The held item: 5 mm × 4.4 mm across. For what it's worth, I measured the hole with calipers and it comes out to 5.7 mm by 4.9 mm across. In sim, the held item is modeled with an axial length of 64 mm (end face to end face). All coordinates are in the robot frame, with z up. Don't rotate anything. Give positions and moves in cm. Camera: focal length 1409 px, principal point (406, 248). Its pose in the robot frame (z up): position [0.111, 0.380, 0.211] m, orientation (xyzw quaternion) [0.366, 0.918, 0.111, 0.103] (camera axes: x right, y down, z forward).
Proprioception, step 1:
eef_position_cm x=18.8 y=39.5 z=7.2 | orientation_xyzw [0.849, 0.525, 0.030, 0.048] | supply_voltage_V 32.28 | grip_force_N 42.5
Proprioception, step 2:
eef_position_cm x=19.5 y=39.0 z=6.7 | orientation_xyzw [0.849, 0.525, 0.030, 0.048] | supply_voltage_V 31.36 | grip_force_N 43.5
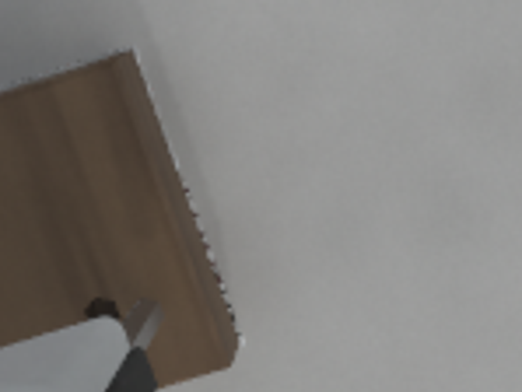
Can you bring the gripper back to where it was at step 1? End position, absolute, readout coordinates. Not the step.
x=18.8 y=39.5 z=7.2

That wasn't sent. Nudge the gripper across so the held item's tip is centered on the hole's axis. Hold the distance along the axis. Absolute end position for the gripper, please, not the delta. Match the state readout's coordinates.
x=20.2 y=38.6 z=6.8

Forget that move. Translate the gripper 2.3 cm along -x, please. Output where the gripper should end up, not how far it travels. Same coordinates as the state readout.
x=17.2 y=39.0 z=6.7
